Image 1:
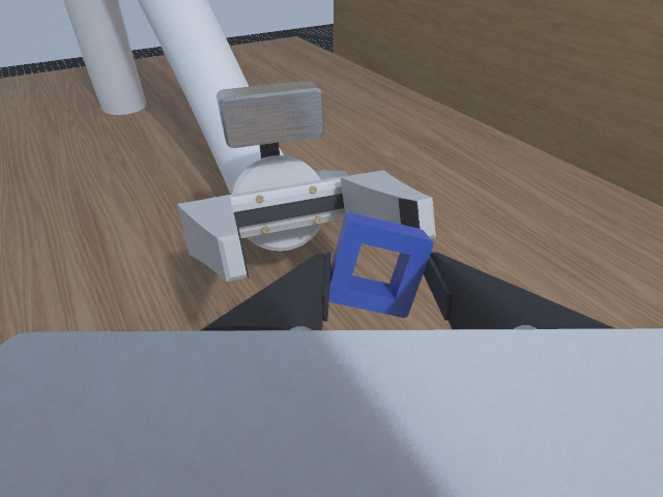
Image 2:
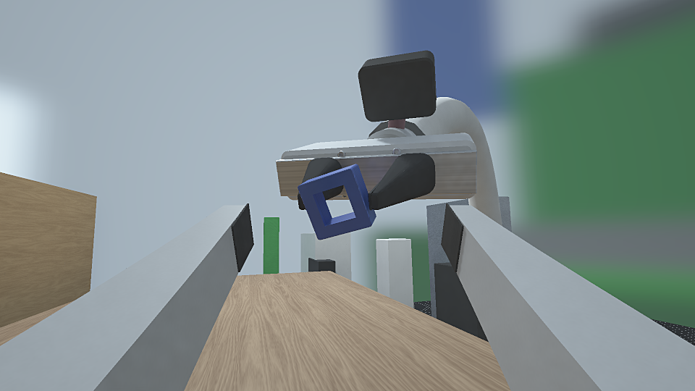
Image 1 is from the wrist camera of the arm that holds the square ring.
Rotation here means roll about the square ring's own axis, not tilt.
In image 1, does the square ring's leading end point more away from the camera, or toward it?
Away

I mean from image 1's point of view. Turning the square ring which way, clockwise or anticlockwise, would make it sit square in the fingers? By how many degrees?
Anticlockwise, 15°

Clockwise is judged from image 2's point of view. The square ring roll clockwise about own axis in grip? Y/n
No

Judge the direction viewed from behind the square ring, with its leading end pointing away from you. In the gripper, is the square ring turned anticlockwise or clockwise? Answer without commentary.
Clockwise
